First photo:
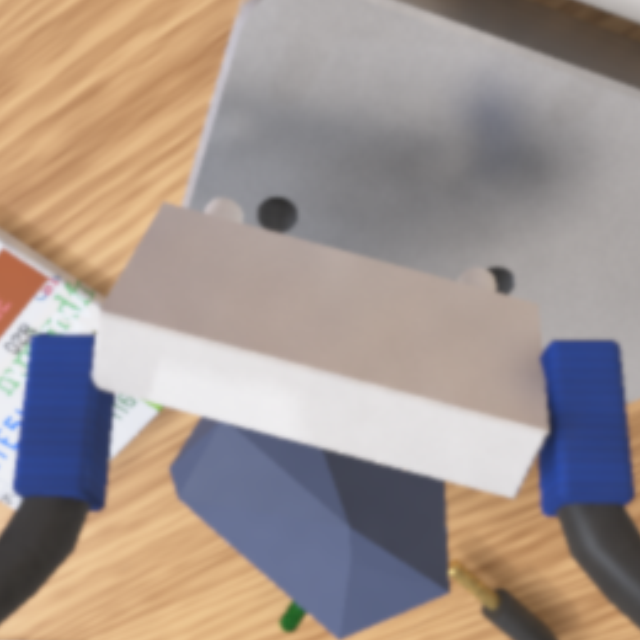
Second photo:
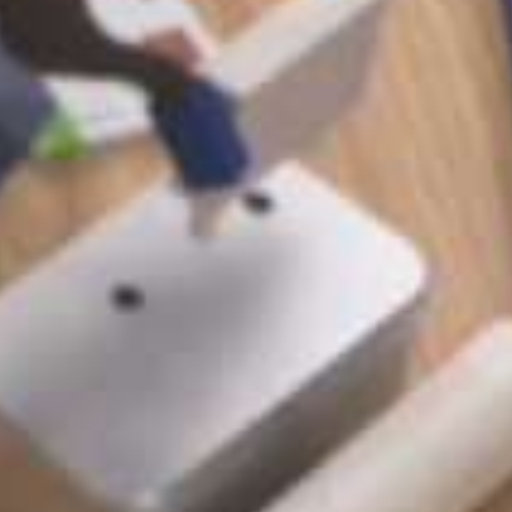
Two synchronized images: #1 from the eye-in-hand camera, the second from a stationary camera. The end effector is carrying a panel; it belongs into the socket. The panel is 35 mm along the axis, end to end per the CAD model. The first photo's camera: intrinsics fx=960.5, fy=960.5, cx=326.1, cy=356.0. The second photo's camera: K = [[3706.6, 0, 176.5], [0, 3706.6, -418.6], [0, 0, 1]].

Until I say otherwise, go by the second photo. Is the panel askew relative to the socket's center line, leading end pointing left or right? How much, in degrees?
Left, 1°
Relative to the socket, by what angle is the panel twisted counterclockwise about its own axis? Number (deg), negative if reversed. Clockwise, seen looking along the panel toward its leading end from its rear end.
6
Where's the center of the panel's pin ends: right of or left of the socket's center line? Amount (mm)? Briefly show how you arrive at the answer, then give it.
Leading end at (256, 190), socket at (193, 249)
Gap along the axis ≈ 12.8 mm
Pushed straight in, it lands at (245, 243)
Its miss has a component of 50.2 px right
Scale that way ≈ 5.68 px/mm
Offset = 50.2 / 5.68 = 8.8 mm
Final answer: Right, 8.8 mm
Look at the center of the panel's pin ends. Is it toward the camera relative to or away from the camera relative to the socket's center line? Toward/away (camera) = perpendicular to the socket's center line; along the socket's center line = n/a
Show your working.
The second photo: leading end at (256, 190), socket at (193, 249)
The first photo: leading end at (351, 247), socket at (388, 250)
Let g be the gap along the axis, d the offset away from the second photo's camera, and s the offset to the right in the second photo
s ≈ 8.8 mm
In the second photo it looks 11.9 mm out along the axis: 0.72 g + 0.7 d - 0.01 s = 11.9
In the first photo it looks -5.0 mm across the axis (right is positive): -0.99 d - 0.12 s = -5.0
Solving: g = 12.8 mm, d = 4.0 mm
Final answer: Away
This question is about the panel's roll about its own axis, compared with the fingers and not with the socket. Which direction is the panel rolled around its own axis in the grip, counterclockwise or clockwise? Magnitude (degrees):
Clockwise, 12°
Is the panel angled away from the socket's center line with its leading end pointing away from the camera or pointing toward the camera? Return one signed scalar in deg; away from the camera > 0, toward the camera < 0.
-7
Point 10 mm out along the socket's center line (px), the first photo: (392, 284)
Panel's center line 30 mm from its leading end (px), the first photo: (320, 381)
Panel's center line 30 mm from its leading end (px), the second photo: (287, 50)
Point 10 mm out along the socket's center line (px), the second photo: (201, 208)
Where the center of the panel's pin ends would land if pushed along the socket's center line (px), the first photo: (349, 204)
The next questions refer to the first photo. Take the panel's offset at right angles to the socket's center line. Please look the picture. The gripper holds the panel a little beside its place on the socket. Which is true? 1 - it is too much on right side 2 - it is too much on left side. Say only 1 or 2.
2
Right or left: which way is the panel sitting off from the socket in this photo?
left
